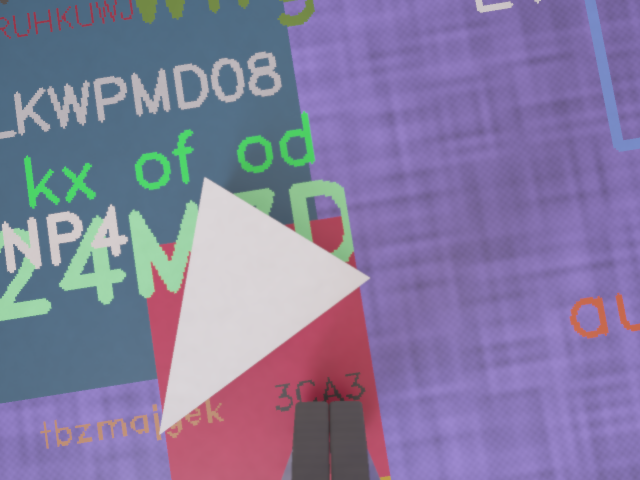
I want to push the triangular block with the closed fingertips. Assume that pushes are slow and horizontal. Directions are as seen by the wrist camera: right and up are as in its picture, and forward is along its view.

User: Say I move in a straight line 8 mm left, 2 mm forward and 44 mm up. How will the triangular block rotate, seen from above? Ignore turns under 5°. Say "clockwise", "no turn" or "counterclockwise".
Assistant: counterclockwise

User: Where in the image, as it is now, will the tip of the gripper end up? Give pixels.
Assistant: [301, 260]

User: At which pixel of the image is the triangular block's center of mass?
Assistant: [251, 292]

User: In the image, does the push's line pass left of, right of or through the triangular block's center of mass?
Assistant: Right of it

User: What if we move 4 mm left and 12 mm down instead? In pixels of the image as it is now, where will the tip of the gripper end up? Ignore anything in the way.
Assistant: [314, 465]
